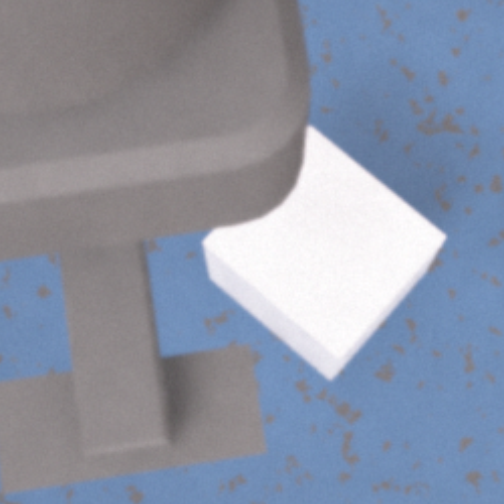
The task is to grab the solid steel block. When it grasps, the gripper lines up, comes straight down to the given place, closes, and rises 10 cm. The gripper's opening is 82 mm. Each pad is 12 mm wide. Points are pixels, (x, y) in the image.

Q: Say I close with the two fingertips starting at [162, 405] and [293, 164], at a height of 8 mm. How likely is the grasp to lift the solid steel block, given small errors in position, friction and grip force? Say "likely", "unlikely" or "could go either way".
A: could go either way
